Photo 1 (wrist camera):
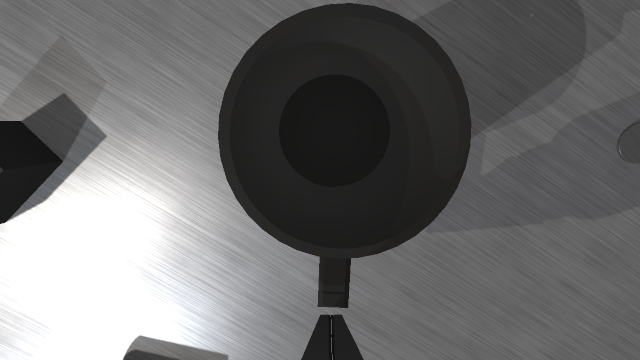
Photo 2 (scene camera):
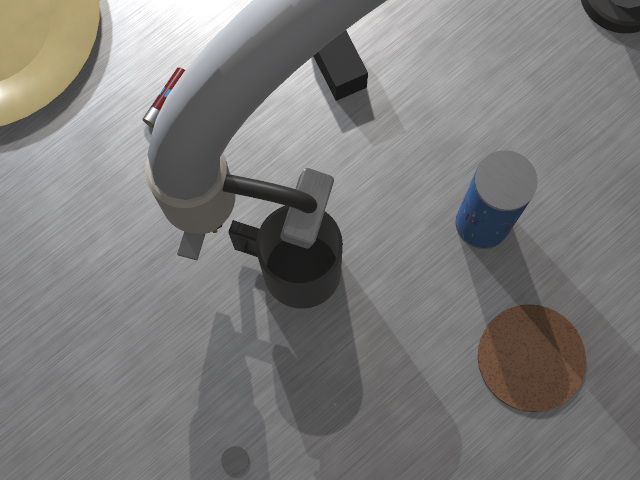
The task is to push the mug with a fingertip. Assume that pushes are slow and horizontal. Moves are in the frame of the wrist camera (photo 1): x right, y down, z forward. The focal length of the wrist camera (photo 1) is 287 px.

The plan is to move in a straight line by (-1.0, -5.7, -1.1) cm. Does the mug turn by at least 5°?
Yes.

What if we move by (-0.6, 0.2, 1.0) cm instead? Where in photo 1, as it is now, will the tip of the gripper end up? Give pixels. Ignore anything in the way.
(317, 320)

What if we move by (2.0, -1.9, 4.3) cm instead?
(360, 259)
